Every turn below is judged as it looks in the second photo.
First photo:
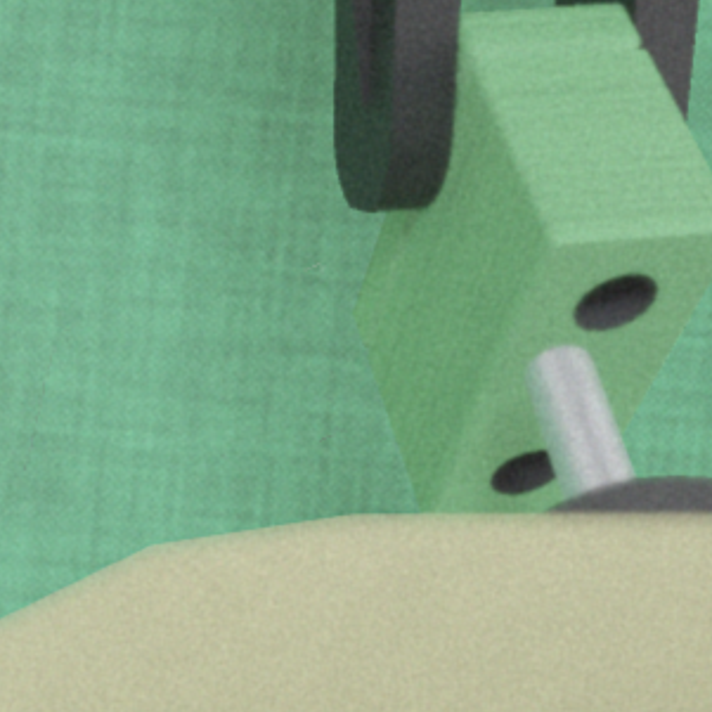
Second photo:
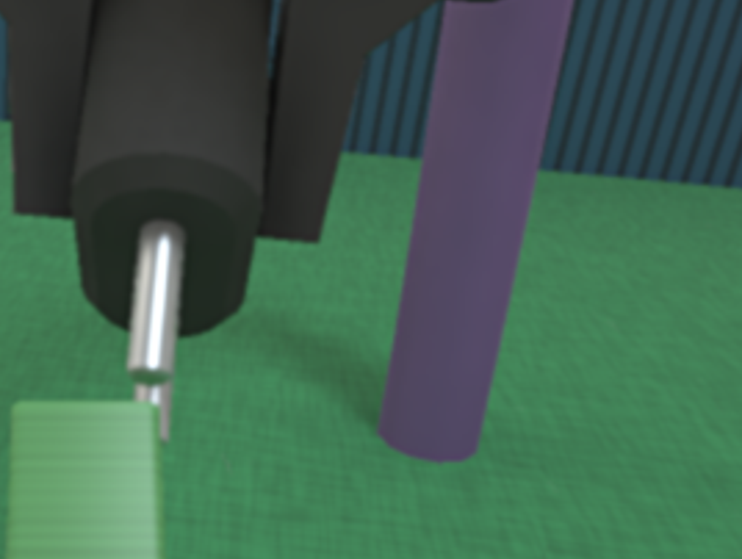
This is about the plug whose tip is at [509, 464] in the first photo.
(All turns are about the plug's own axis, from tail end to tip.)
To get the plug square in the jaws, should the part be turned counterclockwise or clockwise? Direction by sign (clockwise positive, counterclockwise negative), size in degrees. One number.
3
